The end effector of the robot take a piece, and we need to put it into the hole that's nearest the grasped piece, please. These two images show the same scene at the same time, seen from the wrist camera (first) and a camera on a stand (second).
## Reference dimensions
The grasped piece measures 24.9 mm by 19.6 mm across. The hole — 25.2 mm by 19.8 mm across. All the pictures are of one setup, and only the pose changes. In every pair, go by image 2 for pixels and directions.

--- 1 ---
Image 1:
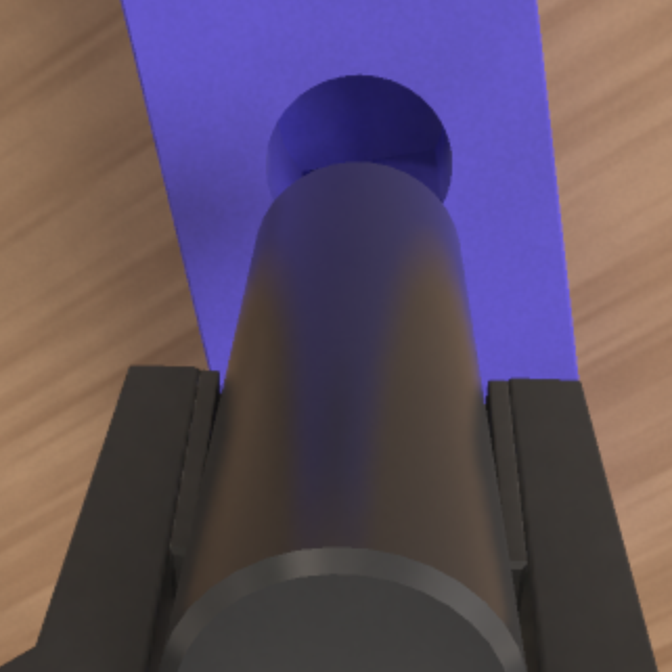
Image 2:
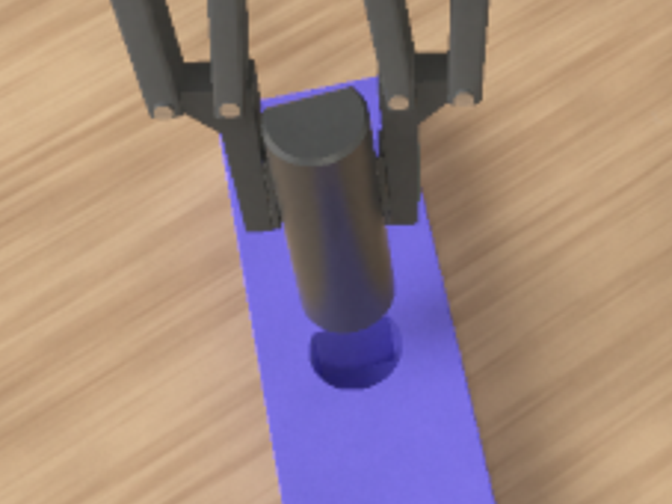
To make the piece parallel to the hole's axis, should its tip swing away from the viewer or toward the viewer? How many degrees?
0 degrees
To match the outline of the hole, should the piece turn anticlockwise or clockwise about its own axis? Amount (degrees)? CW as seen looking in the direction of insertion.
Clockwise, 3 degrees
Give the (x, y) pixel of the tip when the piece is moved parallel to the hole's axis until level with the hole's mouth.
(355, 333)
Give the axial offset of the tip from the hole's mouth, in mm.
22.6 mm

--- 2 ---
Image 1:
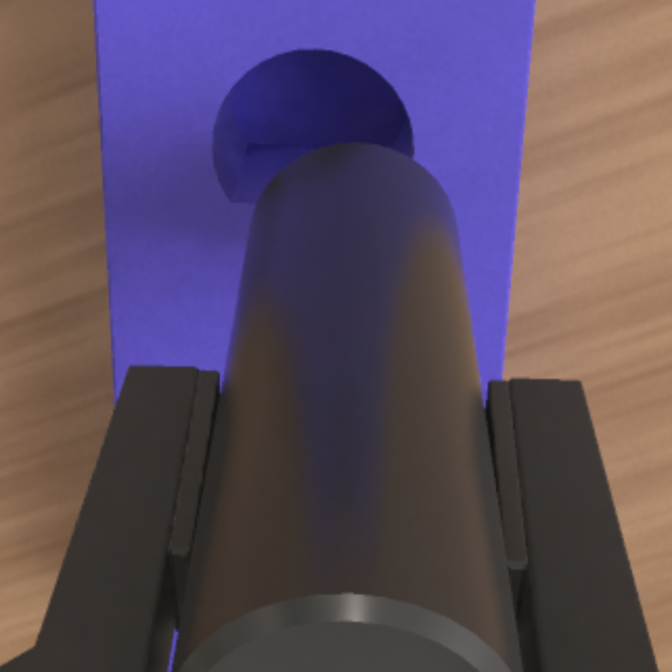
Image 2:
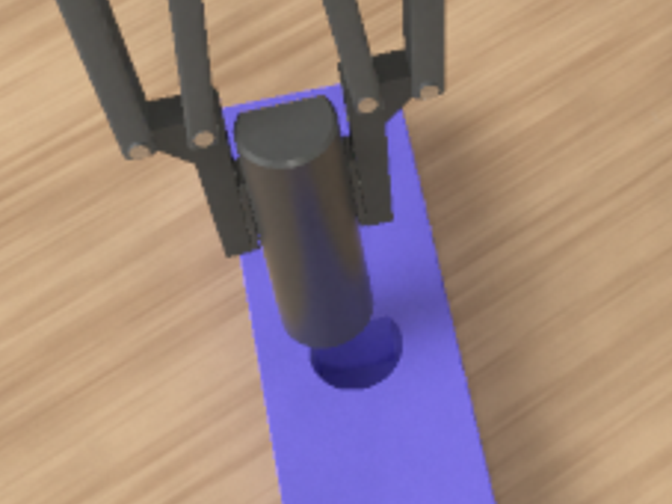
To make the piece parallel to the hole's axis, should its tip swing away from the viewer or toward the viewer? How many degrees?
Away, 4 degrees
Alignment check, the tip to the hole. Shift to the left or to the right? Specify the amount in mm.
Right, 5.5 mm
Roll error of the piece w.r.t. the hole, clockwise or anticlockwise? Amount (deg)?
0 degrees
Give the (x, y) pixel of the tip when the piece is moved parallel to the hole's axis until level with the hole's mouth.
(330, 327)
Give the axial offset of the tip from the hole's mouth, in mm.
9.7 mm

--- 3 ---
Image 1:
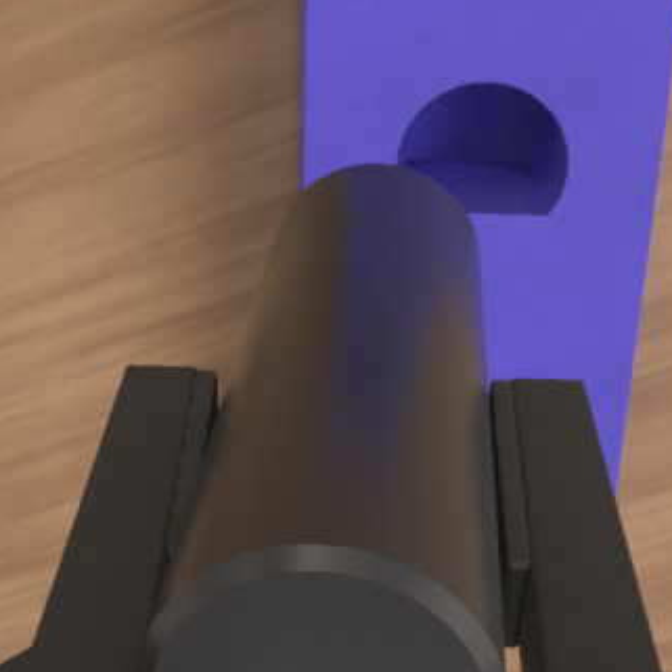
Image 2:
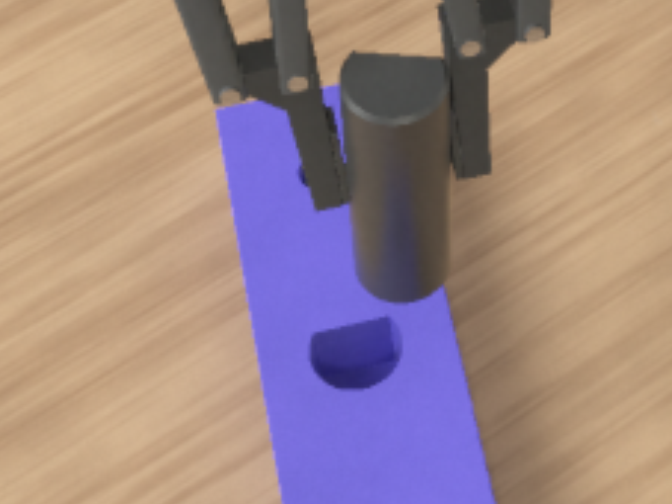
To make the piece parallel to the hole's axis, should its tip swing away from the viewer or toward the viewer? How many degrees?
0 degrees
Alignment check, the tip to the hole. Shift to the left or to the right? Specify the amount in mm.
Left, 15.5 mm
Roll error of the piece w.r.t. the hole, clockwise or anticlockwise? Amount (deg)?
Clockwise, 17 degrees
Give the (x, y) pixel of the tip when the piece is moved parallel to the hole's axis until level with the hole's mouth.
(413, 336)
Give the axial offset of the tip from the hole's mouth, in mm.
39.5 mm

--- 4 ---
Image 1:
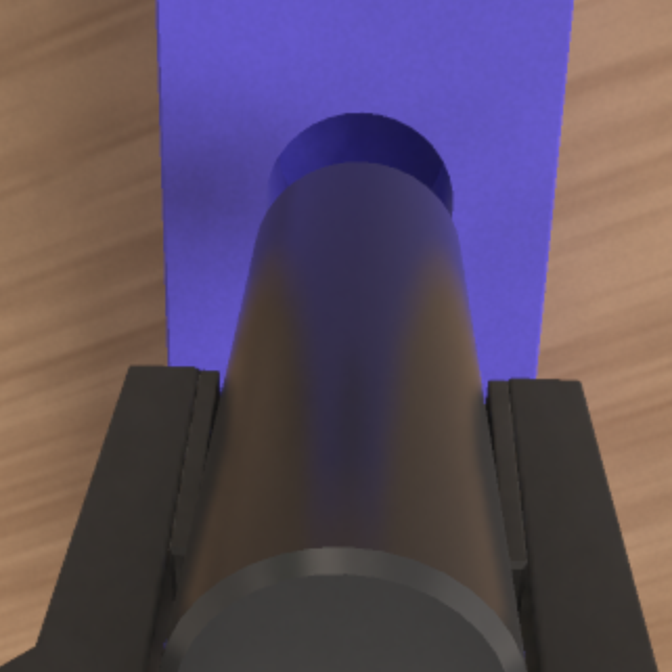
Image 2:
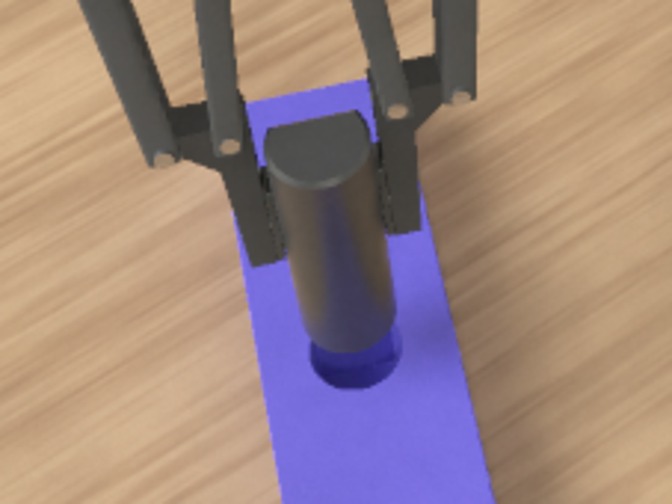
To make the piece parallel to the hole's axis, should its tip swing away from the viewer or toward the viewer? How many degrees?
0 degrees
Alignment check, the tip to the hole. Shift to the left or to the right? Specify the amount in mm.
0.0 mm
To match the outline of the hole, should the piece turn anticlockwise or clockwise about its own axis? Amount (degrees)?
0 degrees
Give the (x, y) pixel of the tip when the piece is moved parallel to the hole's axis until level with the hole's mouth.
(356, 347)
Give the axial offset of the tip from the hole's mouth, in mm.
19.6 mm

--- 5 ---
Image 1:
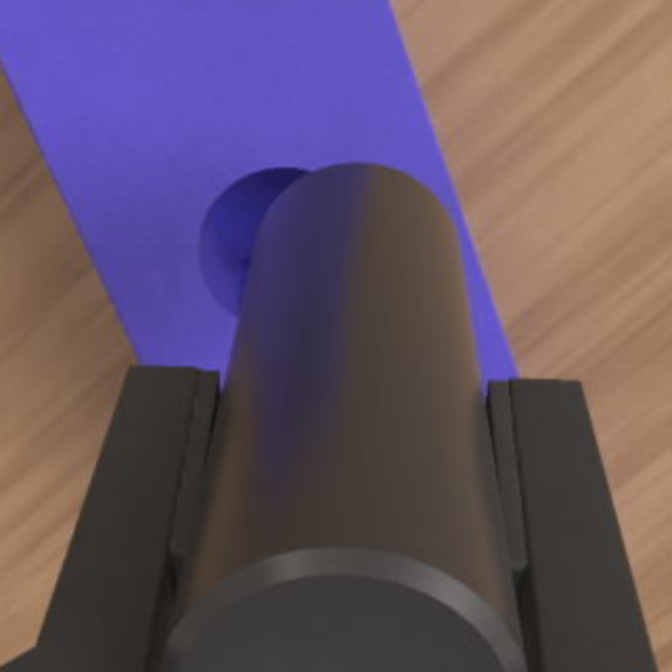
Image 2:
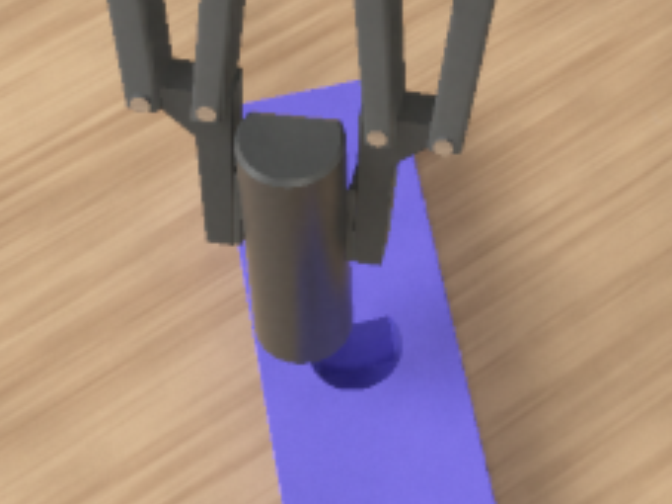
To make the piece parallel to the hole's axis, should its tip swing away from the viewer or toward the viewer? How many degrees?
Away, 1 degree
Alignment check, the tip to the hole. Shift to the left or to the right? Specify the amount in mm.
Right, 11.7 mm
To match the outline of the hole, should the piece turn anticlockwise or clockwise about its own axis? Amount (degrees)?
Anticlockwise, 18 degrees
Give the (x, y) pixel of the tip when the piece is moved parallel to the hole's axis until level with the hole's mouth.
(316, 377)
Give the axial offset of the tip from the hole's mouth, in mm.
30.6 mm

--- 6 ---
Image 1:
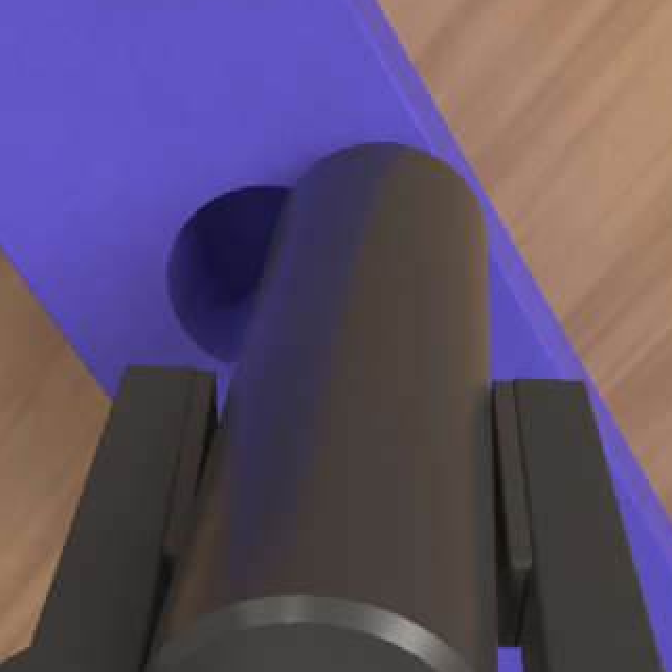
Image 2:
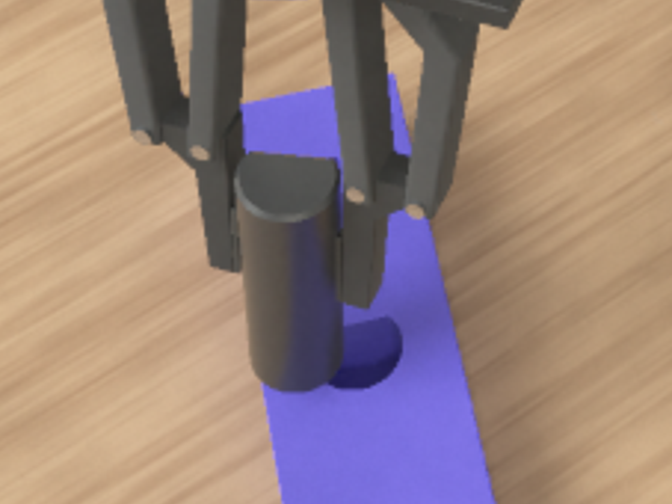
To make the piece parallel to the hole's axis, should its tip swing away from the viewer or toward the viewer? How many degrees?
Away, 2 degrees
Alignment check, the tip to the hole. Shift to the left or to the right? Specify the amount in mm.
Right, 15.4 mm
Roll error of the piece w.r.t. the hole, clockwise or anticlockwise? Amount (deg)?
Clockwise, 18 degrees
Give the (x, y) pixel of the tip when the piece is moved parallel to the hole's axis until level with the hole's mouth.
(297, 356)
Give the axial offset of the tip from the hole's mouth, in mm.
1.5 mm
